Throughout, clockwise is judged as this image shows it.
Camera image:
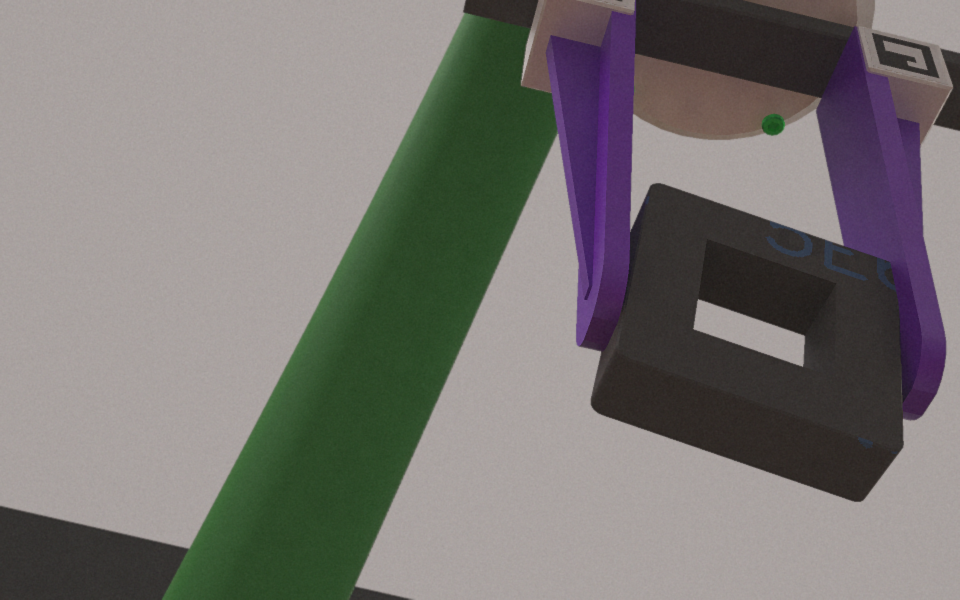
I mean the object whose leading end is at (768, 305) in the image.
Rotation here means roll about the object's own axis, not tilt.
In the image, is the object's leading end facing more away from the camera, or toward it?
toward
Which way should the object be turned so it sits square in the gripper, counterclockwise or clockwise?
counterclockwise
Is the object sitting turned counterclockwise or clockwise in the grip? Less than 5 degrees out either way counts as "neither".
clockwise
